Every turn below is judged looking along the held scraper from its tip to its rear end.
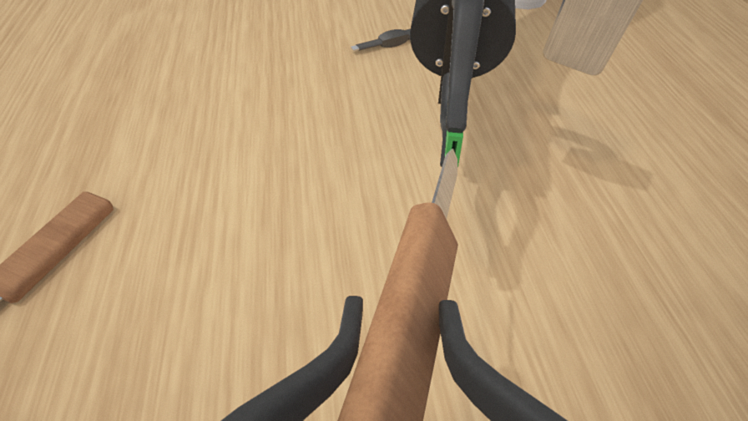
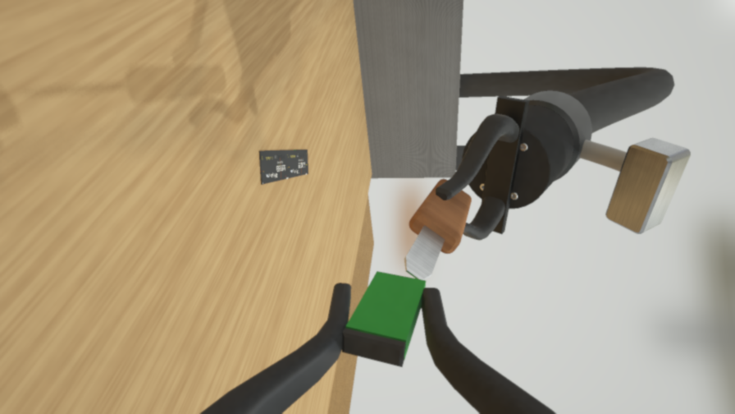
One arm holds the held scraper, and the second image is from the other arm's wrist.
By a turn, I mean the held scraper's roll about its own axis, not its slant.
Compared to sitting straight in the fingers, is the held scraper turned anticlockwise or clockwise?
clockwise
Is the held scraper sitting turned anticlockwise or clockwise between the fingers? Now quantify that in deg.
clockwise, 27.7 deg
